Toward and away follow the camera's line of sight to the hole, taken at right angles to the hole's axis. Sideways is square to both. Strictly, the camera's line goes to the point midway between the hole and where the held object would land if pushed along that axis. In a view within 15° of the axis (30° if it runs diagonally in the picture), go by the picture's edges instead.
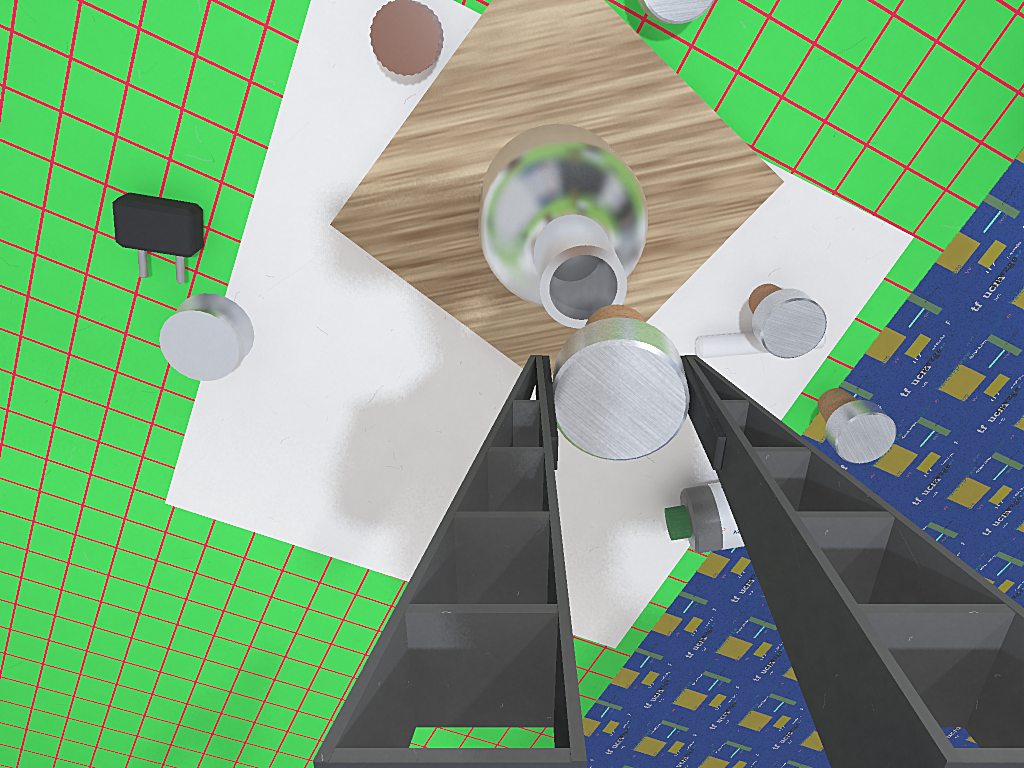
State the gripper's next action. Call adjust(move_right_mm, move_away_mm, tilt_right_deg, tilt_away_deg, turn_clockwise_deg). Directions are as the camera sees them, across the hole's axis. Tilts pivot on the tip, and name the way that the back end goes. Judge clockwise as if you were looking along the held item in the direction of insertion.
adjust(-4.7, -0.4, 7, 3, 0)
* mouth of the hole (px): (583, 288)
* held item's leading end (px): (615, 334)
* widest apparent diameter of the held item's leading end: 65 px
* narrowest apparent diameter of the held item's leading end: 59 px
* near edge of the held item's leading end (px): (605, 306)
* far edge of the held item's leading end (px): (625, 362)
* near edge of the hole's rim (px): (572, 257)
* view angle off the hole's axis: 20.8 degrees
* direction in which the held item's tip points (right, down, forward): [0.11, -0.45, 0.88]
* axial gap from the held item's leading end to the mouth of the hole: 44.4 mm
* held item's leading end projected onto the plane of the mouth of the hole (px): (596, 284)
